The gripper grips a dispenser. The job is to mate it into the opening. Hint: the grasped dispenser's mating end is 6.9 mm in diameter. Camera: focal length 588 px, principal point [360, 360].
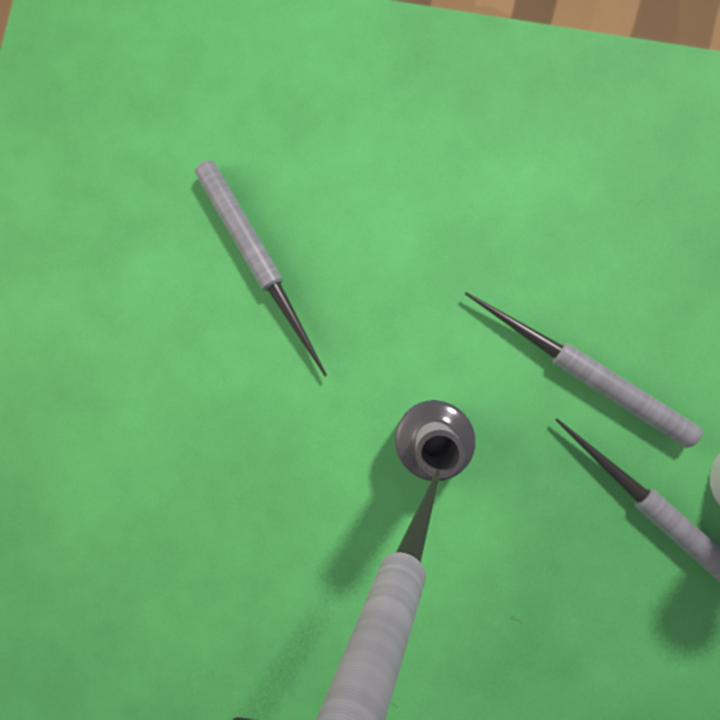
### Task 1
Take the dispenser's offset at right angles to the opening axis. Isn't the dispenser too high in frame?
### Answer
No

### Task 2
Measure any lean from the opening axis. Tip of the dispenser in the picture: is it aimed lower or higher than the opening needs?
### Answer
higher

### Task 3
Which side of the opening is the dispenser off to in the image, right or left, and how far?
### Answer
Left, 1.0 mm

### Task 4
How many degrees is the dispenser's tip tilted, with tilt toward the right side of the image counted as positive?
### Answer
11°

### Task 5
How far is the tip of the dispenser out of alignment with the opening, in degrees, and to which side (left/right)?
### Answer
11 degrees, right
